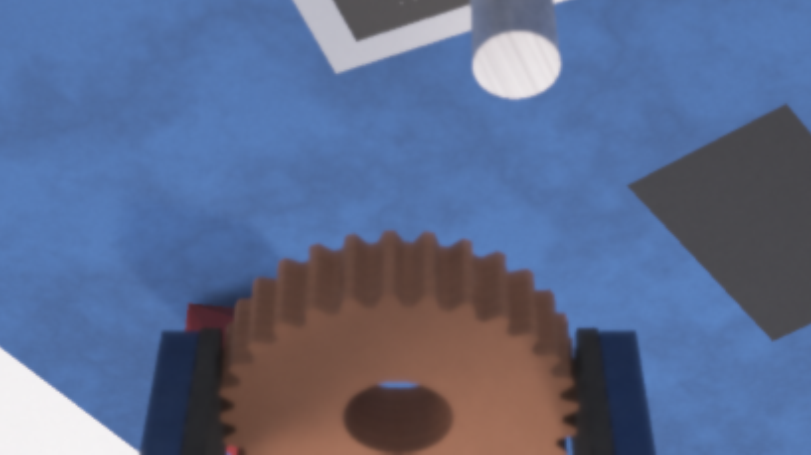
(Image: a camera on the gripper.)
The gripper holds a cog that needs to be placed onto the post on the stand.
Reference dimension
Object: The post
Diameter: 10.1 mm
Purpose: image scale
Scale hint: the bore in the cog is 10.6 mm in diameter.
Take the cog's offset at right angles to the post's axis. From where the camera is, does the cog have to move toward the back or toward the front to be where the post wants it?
front
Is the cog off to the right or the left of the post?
It's off to the left.
